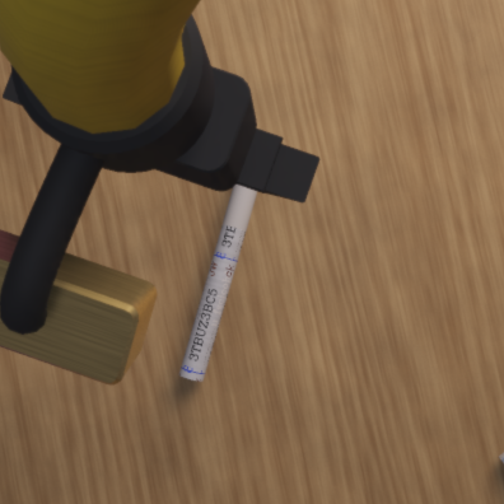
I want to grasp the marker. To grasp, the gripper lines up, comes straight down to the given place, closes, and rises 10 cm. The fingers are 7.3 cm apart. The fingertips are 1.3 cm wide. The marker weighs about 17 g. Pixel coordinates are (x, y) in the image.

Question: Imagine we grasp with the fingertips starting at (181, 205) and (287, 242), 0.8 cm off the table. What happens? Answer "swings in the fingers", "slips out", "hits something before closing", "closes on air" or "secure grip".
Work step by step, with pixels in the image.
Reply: Way in: clear.
The fingers overlap it by 0.9 cm from their tips.
Width at the pads: 1.6 cm
Once gripped, the pads press on it head-on.
Weight: about 17 g
Center of mass: (221, 272), 3.1 cm horizontally from the middle of where it's gripped
The pads can hold that.
Answer: secure grip
